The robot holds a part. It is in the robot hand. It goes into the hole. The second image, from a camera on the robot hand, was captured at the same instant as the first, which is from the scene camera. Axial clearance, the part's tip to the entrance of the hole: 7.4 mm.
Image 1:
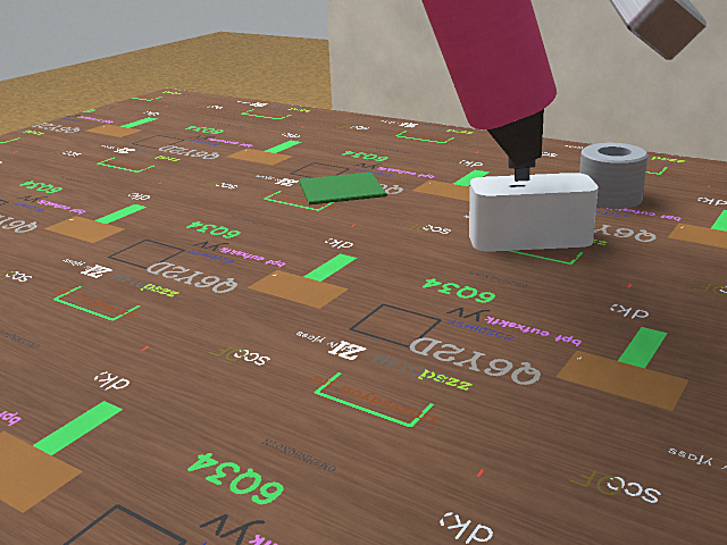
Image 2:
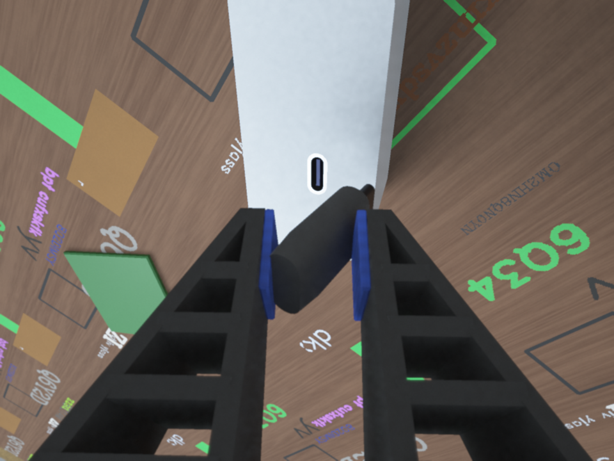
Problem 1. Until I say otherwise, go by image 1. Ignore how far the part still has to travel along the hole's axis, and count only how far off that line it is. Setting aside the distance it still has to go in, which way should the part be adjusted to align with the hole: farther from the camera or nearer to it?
Farther
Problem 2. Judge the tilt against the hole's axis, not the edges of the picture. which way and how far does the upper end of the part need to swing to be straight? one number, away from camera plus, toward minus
-17°
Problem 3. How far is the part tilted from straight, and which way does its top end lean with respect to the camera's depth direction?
17 degrees, top end away from the camera
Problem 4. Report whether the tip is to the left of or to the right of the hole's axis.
Right
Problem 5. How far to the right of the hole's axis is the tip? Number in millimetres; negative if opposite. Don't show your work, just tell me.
2.6
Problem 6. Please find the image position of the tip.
(522,181)
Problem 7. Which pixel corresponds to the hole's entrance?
(517,186)
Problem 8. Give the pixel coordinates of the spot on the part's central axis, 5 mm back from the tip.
(522,171)
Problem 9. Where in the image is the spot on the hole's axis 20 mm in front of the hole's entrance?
(518,150)
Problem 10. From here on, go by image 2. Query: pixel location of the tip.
(368,200)
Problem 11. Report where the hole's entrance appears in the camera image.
(317,174)
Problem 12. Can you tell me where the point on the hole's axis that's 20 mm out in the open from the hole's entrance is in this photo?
(289,223)
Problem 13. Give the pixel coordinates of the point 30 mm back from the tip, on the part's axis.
(284,285)
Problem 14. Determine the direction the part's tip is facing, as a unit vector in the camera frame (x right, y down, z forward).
[0.55, -0.51, 0.66]
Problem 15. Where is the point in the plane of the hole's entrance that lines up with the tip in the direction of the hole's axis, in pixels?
(374,183)
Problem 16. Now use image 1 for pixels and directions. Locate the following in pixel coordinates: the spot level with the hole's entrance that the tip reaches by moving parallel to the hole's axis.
(521,194)
